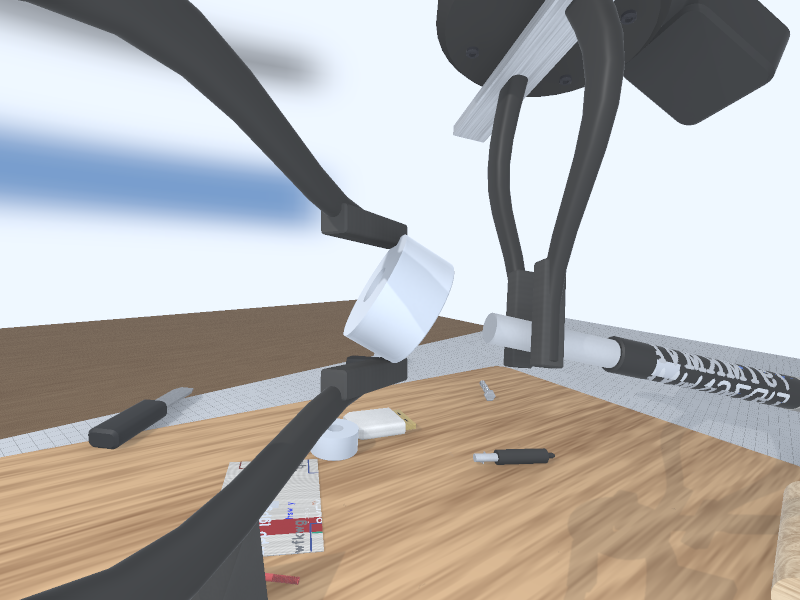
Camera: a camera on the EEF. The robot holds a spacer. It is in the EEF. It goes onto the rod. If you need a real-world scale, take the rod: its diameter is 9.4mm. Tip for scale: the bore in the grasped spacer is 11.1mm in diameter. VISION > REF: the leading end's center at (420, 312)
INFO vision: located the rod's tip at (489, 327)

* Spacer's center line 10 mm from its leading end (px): (391, 294)
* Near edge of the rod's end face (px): (496, 329)
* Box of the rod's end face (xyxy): [482, 312, 497, 342]
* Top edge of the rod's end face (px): (492, 312)
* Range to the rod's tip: 13.9 cm
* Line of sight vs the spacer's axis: 75 degrees
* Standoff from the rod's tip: 24 mm
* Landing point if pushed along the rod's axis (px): (497, 329)

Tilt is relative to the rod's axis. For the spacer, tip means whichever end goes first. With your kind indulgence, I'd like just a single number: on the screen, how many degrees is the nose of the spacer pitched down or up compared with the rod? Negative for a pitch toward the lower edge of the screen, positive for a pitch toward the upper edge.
-18°

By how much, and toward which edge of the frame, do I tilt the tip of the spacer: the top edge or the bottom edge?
18° toward the top edge

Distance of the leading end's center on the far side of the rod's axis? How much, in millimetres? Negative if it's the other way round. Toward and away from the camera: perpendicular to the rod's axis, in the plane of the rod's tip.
-6

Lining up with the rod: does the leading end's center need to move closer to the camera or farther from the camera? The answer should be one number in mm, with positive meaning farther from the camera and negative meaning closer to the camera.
6
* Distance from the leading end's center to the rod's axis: 6 mm
